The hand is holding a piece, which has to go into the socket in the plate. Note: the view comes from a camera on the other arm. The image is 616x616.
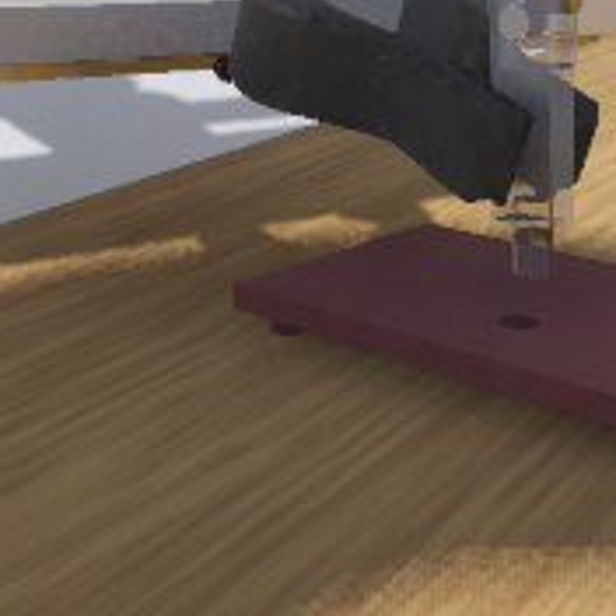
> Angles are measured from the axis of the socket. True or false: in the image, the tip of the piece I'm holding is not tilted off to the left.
True
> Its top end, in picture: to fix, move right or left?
right
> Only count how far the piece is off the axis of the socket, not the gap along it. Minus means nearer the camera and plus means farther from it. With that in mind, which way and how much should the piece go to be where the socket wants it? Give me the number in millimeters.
-3 mm
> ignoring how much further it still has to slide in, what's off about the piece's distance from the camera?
it's too far
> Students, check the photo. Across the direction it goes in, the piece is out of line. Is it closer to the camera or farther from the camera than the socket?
Farther
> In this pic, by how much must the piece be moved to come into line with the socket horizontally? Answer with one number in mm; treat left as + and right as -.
+1 mm
